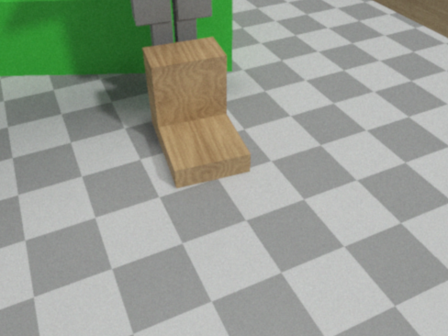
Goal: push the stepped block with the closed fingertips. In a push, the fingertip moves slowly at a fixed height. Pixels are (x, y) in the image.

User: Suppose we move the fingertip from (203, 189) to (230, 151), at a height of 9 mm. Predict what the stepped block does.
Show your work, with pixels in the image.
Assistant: In the image, it goes mostly up.
The center of mass is at (191, 106). Projected to the push's height, it's at (192, 124).
The push's line passes right of the center of mass.
Pushing up, right of the center of mass, turns it counterclockwise.
Answer: It slides, and turns counterclockwise by about 15° (seen from above).
